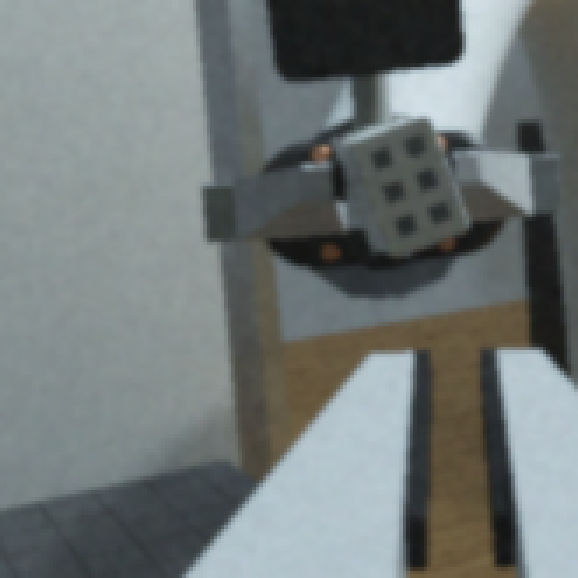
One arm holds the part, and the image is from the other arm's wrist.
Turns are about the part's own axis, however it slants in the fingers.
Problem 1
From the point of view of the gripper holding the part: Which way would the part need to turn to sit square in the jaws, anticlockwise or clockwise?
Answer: Anticlockwise
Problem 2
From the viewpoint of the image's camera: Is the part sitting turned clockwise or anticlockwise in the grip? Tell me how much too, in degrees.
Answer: 15° anticlockwise
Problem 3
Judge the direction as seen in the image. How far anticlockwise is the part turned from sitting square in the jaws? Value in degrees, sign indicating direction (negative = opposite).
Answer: 15
